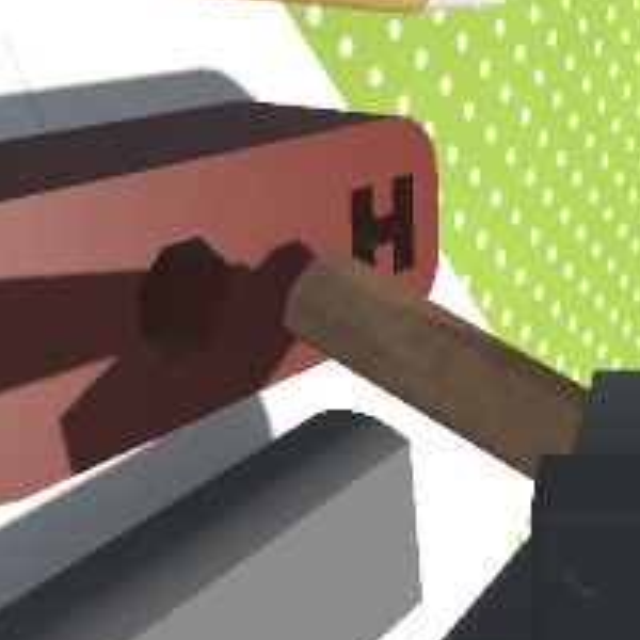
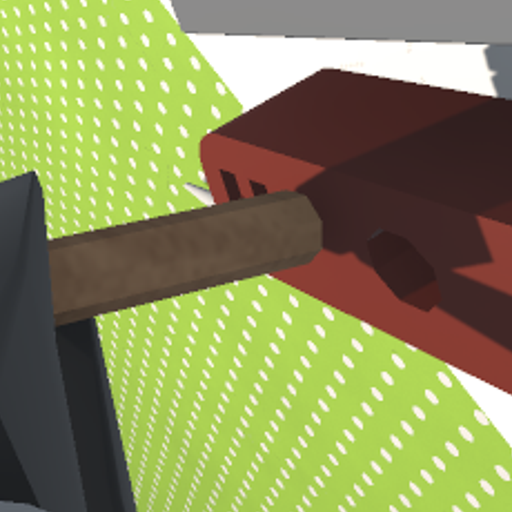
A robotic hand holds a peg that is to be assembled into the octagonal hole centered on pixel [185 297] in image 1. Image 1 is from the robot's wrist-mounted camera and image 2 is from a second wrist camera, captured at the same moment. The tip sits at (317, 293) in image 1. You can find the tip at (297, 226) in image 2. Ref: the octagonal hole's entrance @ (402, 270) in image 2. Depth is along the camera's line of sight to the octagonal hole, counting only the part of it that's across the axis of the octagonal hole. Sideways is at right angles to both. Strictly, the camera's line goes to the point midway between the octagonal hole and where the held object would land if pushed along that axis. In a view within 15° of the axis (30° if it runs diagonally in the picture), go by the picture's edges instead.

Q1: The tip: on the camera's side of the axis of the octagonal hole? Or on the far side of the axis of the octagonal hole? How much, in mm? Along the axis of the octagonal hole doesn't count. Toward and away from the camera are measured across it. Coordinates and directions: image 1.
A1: far side, 20.0 mm
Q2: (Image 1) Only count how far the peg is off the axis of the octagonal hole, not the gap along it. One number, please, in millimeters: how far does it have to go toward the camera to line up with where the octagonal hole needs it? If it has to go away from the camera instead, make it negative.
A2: +20.0 mm
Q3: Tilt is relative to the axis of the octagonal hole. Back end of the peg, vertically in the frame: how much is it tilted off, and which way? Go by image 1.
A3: 17.0°, down
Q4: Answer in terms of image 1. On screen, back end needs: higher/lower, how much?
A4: Higher, 17.0°
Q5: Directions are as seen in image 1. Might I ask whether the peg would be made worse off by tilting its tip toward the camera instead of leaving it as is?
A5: Yes
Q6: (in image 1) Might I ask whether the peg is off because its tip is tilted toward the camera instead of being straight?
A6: Yes
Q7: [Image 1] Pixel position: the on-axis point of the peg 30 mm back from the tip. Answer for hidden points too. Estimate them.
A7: (495, 397)
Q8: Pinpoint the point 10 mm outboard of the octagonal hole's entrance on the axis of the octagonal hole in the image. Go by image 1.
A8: (247, 310)
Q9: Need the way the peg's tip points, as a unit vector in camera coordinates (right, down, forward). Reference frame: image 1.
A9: [-0.84, -0.42, 0.35]
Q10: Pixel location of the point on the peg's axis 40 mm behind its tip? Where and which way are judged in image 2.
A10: (102, 270)
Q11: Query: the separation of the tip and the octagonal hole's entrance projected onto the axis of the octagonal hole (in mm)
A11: 3.6 mm
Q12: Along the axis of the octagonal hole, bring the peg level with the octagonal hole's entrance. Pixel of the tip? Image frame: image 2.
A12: (312, 216)
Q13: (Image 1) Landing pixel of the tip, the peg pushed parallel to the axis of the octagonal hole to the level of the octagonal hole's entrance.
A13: (296, 289)
